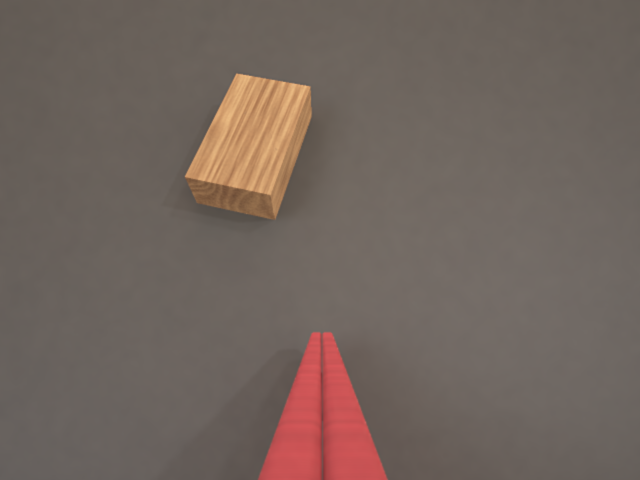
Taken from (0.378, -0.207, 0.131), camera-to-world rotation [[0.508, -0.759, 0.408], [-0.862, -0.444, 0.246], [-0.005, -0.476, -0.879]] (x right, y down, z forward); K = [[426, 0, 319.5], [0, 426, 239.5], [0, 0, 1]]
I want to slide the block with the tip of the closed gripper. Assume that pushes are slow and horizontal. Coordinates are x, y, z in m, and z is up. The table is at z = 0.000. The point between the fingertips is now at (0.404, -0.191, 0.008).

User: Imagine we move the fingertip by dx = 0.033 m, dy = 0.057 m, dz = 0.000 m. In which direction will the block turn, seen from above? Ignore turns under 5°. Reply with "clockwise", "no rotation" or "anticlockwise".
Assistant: clockwise
